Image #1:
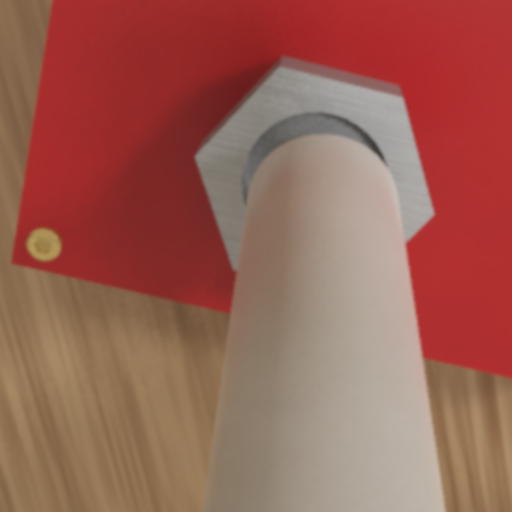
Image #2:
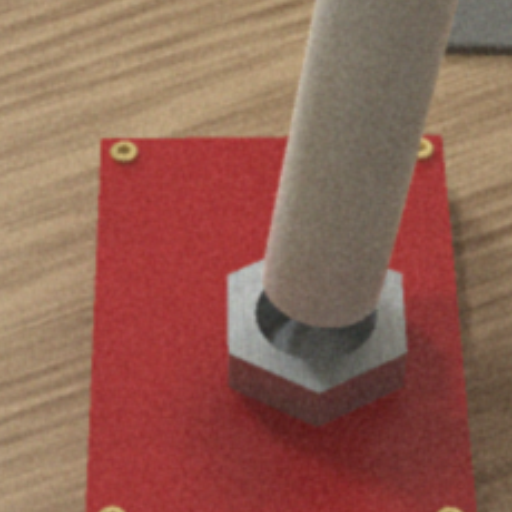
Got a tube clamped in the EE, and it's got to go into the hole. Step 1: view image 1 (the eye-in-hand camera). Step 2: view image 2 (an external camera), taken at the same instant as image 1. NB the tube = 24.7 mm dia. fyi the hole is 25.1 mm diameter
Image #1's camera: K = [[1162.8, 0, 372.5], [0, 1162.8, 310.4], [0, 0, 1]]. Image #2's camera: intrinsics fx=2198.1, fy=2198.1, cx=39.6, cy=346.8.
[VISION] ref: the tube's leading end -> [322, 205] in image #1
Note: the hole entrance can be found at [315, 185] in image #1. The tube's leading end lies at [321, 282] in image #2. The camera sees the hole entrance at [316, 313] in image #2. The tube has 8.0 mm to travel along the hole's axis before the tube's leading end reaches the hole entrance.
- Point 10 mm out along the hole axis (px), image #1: [314, 201]
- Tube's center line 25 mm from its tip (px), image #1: [323, 273]
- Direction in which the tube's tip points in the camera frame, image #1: [-0.04, -0.47, 0.88]
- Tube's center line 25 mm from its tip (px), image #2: [341, 195]
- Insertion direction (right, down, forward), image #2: [0.06, 0.62, 0.78]
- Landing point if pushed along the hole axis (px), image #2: [320, 307]
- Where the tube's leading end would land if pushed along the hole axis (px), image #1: [323, 193]

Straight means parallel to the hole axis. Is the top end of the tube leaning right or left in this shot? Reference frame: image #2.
Right.

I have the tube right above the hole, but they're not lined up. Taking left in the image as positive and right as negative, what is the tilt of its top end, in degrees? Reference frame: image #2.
-7°

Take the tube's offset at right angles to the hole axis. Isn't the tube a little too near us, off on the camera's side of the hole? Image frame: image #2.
No

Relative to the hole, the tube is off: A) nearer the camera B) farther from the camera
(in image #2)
B

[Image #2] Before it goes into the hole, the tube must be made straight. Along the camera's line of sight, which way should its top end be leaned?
Toward the camera

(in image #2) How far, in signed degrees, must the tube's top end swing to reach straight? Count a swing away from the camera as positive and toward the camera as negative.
-3°

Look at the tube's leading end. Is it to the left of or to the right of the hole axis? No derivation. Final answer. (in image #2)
Right

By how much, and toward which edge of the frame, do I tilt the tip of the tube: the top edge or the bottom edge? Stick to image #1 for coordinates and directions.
7° toward the bottom edge

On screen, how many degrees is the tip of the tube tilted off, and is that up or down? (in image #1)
7°, up

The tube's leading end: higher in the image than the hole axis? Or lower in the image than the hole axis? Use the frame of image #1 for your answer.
Lower

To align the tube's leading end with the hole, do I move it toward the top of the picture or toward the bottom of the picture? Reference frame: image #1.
Up
